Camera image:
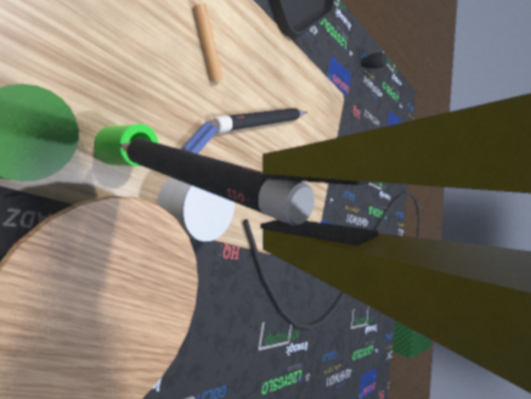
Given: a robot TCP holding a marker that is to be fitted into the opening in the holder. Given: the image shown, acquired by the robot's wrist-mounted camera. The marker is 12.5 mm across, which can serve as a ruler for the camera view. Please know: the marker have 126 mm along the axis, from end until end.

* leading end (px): [120, 144]
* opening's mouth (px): [140, 145]
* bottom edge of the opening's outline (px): [140, 158]
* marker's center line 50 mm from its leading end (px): [168, 160]
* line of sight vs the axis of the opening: 32 degrees
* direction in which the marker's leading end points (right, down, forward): [-0.69, -0.14, 0.71]
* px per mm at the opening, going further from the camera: 1.6
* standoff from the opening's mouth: 1.2 mm
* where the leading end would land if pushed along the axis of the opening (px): [119, 144]
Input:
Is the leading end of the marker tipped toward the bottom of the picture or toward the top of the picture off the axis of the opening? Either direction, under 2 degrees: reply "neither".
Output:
up
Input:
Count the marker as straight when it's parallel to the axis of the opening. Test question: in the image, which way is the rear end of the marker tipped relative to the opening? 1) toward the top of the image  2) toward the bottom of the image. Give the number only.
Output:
2
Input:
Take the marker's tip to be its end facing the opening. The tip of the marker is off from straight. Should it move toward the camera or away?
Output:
toward
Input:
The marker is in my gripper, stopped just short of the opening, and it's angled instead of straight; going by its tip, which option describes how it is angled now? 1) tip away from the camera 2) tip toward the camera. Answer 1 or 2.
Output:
1
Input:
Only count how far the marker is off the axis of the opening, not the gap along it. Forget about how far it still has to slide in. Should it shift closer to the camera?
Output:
No
